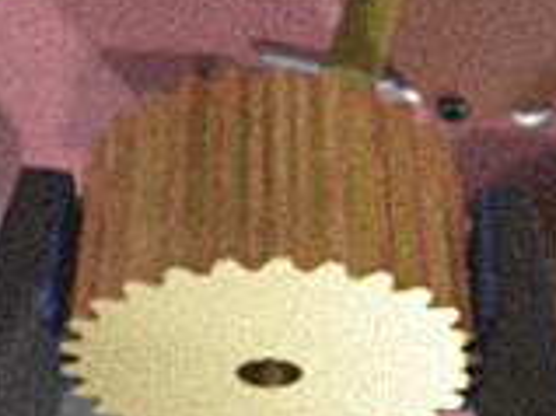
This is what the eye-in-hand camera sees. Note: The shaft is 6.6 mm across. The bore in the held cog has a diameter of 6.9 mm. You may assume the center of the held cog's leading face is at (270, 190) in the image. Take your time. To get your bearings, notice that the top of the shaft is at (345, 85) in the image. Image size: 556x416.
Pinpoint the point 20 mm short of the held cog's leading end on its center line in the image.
(269, 348)

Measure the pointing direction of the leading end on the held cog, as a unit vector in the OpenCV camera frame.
[-0.02, -0.63, 0.77]

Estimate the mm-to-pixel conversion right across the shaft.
8.6

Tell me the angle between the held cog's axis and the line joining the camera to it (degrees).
53°

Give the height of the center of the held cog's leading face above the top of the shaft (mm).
16 mm

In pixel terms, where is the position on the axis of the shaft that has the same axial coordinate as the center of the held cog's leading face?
(312, 193)

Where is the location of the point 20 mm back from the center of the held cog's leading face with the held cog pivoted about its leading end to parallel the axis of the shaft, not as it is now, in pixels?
(218, 343)

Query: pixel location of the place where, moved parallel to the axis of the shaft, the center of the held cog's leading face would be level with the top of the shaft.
(307, 84)

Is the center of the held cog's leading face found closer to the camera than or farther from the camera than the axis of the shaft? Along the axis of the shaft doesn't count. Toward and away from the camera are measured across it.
farther

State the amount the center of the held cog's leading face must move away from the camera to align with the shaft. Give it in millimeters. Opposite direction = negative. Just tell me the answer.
-2

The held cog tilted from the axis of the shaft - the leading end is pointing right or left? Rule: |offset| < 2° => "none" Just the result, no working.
left

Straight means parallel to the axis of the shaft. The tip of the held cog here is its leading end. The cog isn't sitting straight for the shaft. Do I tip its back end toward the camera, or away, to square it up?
Away

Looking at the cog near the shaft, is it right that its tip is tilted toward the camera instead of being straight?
No

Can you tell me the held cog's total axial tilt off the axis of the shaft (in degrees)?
15°
